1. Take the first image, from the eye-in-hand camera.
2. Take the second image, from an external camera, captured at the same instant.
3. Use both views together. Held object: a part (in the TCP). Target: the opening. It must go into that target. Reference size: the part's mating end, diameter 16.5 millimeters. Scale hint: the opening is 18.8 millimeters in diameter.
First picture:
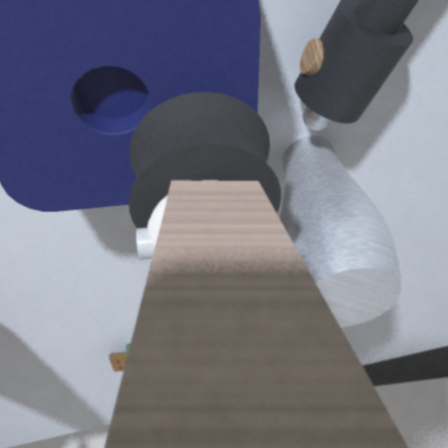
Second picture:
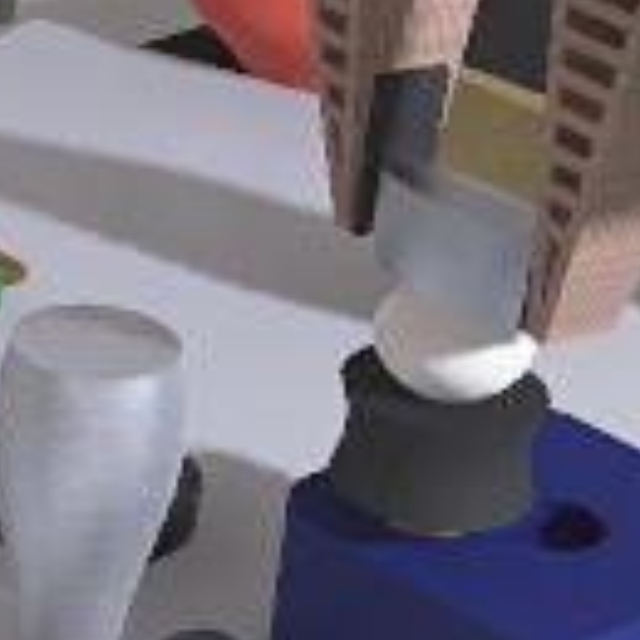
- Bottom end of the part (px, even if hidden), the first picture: (197,136)
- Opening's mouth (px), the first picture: (111,102)
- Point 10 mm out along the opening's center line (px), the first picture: (110,128)
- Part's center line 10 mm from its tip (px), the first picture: (200,163)
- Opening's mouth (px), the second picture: (550,522)
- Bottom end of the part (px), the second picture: (424,514)
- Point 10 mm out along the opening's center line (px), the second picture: (559,470)
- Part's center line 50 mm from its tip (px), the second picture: (468,243)
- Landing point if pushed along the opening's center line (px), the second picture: (422,527)
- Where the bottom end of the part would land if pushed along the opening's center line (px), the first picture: (197,130)

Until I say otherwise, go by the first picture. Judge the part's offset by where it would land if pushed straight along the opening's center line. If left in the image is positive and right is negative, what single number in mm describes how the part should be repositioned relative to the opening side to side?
+21.0 mm

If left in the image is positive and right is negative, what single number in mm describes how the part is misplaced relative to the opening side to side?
-21.0 mm

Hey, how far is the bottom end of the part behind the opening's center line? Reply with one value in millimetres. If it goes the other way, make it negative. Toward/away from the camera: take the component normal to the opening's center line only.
9.2

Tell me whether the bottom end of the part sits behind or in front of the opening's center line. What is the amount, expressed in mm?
Behind, 9.2 mm

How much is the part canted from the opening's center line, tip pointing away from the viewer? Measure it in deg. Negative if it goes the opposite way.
0.0

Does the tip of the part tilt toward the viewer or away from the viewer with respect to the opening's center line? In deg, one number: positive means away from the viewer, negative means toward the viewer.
0.0

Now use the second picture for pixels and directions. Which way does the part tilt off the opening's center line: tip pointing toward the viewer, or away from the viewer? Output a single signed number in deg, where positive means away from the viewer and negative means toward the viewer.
-0.2

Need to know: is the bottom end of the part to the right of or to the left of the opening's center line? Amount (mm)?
Left, 20.8 mm

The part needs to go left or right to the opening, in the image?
Right

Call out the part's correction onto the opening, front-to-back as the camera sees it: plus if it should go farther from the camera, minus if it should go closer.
+9.7 mm

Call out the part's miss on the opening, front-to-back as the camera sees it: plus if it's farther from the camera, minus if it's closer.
-9.7 mm
